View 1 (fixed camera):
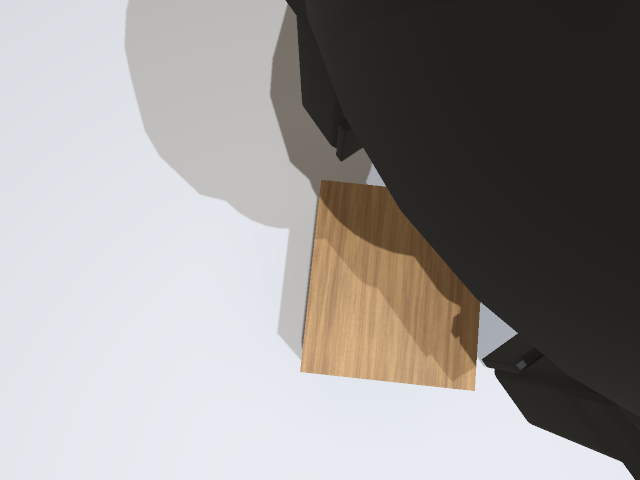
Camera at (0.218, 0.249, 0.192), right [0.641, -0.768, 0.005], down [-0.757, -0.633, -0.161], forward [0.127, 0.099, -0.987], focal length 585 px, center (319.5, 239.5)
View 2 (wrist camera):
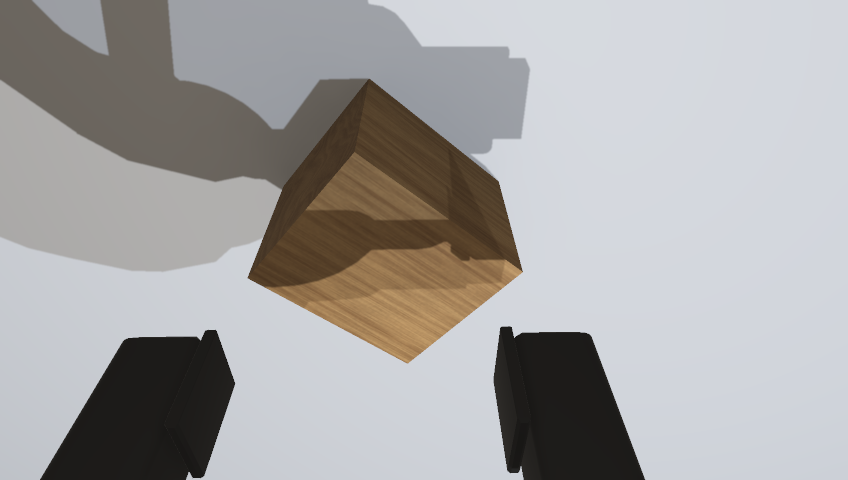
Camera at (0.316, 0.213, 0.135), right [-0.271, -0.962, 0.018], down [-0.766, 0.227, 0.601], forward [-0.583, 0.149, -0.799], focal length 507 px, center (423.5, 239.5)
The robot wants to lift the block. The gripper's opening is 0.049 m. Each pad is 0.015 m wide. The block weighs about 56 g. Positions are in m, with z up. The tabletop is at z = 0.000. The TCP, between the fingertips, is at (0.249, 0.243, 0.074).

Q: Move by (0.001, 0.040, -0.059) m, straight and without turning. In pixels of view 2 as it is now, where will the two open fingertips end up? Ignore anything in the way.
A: (160, 216) and (332, 215)

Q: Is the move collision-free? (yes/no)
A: no

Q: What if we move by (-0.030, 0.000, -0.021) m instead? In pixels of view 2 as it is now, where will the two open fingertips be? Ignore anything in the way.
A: (311, 366) and (507, 364)

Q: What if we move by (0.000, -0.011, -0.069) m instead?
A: (333, 160) and (503, 159)

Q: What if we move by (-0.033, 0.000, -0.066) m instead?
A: (337, 259) and (488, 257)
